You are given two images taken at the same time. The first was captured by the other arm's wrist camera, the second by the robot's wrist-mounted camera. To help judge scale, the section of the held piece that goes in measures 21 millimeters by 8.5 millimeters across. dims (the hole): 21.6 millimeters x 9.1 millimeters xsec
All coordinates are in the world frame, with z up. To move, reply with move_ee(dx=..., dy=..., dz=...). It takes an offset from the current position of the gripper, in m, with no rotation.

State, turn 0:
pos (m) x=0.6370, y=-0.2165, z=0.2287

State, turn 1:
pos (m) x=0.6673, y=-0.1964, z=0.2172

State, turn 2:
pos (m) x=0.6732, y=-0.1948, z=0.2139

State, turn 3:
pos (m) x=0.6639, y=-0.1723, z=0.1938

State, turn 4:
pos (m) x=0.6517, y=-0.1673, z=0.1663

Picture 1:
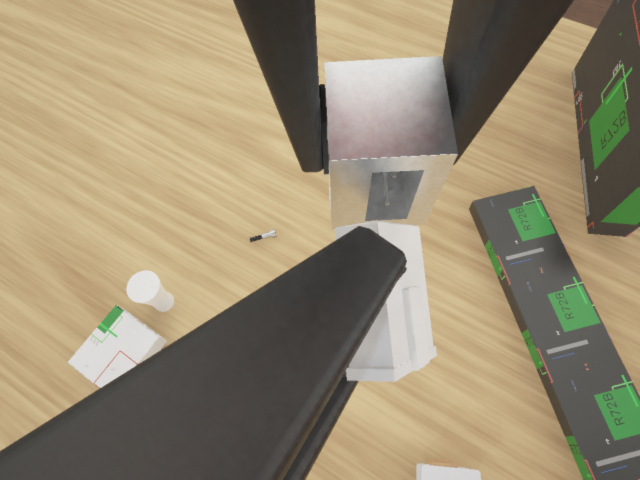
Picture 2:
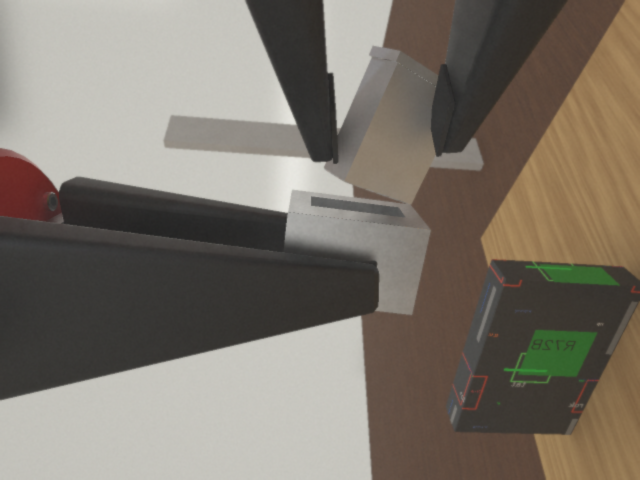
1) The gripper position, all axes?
x=0.6517, y=-0.1673, z=0.1663
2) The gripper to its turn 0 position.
move_ee(dx=-0.0147, dy=-0.0492, dz=0.0624)
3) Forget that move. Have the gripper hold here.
move_ee(dx=0.0000, dy=0.0000, dz=0.0000)
